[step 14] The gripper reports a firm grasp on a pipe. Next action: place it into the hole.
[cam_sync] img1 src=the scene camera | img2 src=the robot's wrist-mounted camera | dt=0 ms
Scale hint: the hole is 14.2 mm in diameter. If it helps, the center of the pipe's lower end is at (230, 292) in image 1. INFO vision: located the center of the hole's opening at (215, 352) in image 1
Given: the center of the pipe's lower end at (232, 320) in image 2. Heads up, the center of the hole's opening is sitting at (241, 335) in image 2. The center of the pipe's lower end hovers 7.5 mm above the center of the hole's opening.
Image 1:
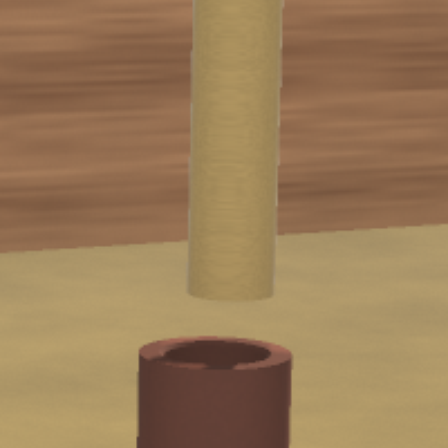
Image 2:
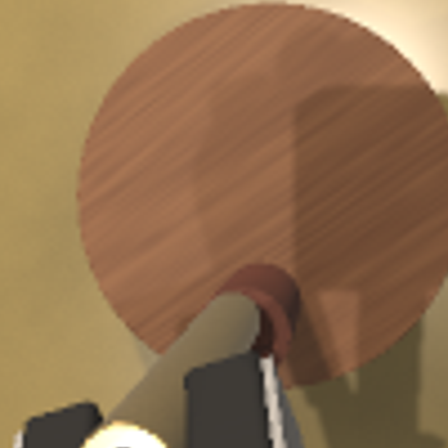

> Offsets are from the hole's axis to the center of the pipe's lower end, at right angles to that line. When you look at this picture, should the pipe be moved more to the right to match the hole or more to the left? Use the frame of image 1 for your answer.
left
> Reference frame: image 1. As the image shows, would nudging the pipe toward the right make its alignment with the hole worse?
Yes
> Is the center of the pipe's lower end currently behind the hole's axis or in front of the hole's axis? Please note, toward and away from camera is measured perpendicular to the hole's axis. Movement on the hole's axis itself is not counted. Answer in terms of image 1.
Behind
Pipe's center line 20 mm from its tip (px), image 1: (234, 147)
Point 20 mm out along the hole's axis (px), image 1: (218, 206)
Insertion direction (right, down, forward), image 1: [-0.02, 0.98, 0.18]
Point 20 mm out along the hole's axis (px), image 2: (233, 349)
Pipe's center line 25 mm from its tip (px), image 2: (220, 338)
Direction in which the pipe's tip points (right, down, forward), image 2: [0.16, -0.13, 0.98]
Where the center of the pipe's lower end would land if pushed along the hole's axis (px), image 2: (235, 316)
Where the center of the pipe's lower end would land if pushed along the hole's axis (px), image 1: (229, 346)
